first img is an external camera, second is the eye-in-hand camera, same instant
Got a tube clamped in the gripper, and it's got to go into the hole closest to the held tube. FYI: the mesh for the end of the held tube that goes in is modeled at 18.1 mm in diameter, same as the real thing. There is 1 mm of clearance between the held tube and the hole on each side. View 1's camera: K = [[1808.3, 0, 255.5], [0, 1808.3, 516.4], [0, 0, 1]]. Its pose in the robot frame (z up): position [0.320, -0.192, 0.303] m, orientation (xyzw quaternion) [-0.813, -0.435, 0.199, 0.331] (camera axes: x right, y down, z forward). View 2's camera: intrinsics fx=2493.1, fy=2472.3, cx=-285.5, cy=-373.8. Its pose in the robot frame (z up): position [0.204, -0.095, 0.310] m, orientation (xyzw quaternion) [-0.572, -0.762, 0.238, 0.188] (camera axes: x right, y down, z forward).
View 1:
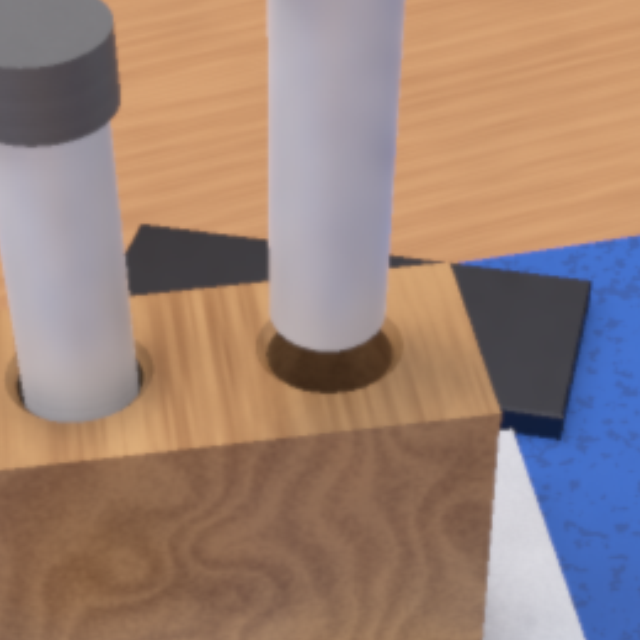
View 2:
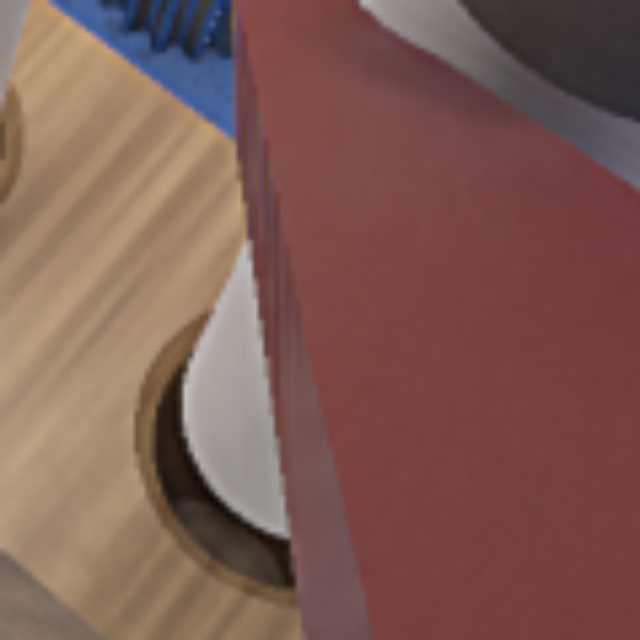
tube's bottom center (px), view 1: (327, 313)
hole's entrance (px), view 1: (329, 345)
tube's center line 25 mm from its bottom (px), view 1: (330, 189)
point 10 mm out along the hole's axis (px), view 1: (329, 294)
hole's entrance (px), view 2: (289, 447)
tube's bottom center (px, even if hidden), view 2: (305, 417)
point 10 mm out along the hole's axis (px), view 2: (317, 405)
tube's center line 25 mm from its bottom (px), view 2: (364, 330)
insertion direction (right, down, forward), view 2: [-0.01, 0.58, 0.82]
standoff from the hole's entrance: 6.1 mm
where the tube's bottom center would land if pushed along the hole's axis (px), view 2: (288, 442)
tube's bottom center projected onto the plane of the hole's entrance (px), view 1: (327, 344)

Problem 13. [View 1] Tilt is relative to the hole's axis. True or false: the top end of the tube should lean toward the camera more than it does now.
False

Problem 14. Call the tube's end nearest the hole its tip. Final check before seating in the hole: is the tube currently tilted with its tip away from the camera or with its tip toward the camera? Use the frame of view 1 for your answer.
It is tilted with its tip 6° away from the camera.

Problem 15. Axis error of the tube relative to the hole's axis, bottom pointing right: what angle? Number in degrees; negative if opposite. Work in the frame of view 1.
-2

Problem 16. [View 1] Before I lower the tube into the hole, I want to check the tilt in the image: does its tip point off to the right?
No

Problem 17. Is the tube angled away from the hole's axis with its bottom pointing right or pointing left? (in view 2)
right

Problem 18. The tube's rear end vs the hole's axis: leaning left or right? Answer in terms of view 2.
left

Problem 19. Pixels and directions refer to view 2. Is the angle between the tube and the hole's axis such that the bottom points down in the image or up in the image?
up

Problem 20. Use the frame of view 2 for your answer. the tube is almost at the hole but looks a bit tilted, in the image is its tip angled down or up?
its tip is angled up.
